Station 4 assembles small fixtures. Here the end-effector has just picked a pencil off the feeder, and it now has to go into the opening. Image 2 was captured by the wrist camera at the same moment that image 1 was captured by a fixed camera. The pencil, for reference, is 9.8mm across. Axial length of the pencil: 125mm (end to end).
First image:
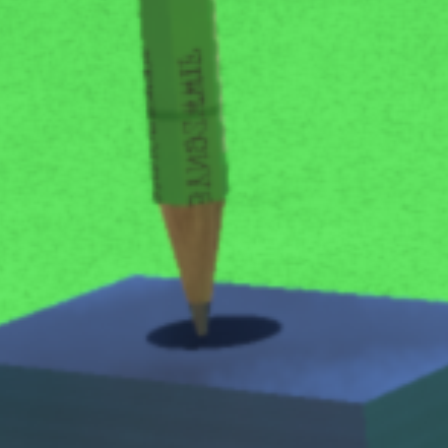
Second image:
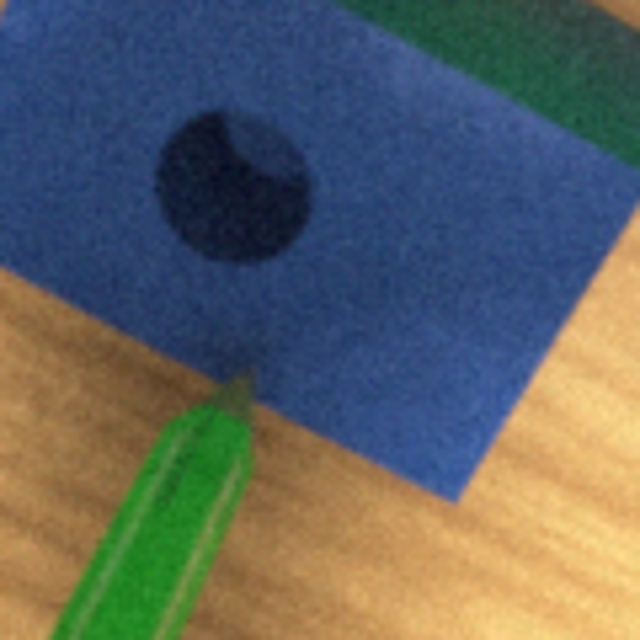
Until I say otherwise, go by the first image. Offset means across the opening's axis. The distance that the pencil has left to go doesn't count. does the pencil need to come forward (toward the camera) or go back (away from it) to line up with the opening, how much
back, 18.8 mm

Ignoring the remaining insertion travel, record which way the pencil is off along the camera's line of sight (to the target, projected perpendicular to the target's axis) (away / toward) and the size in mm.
Toward, 18.8 mm

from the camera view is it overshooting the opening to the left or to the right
to the left

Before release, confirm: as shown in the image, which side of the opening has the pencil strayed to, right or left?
Left
